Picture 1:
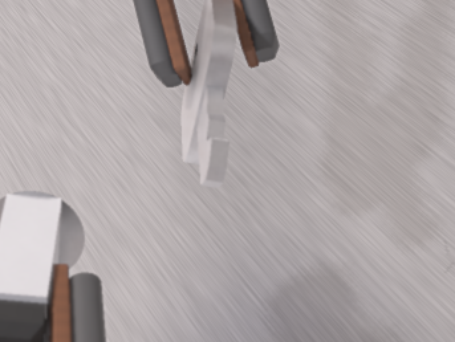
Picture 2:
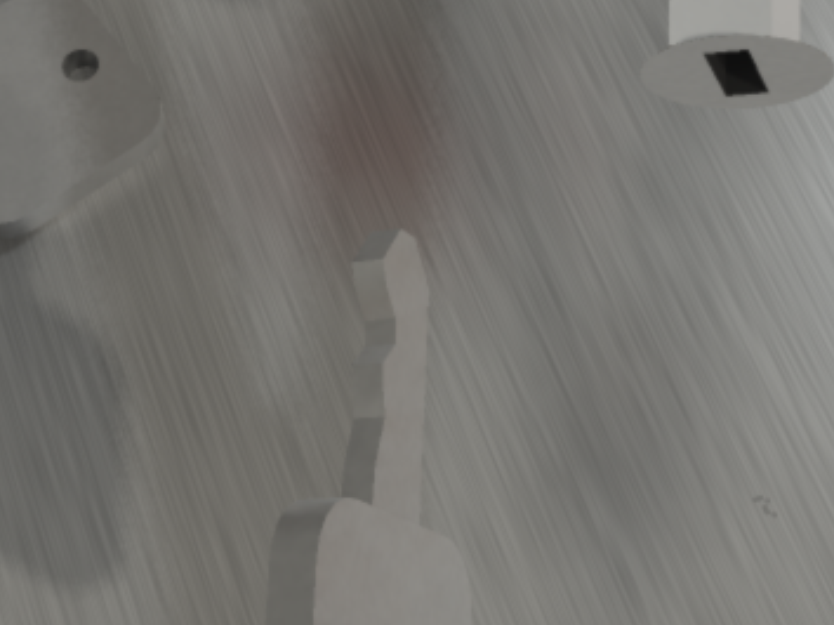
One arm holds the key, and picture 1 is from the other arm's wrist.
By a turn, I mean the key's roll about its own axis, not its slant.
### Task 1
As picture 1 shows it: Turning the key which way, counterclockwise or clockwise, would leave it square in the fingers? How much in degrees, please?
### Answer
counterclockwise, 28°
